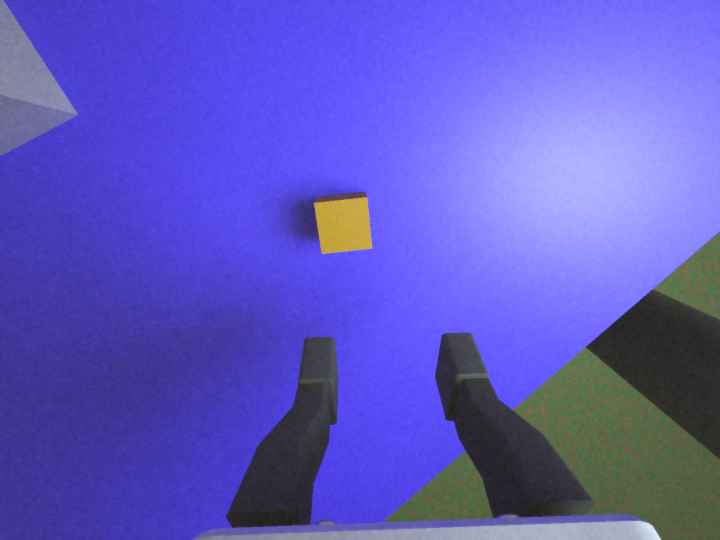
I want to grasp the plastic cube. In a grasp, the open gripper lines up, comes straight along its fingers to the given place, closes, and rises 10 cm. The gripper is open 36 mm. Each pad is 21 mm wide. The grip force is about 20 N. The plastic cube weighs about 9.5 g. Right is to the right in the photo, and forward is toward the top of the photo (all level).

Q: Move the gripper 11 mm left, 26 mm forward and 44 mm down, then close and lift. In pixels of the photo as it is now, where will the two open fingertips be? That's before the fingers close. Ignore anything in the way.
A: (316, 253) and (395, 251)

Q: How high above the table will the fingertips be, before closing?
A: 14 mm

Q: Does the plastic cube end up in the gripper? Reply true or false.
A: true
